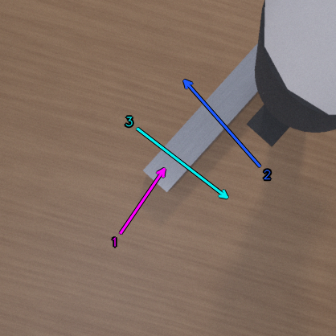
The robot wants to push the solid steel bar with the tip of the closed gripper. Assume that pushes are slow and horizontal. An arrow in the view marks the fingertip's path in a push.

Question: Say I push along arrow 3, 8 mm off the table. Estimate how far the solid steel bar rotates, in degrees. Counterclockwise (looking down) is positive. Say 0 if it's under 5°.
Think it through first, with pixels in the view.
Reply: The push goes from [137, 128] to [226, 197].
In the view, it goes mostly right.
The center of mass is at [217, 113].
The push's line passes below the center of mass.
Pushing right, below the center of mass, turns it counterclockwise.
Answer: 46
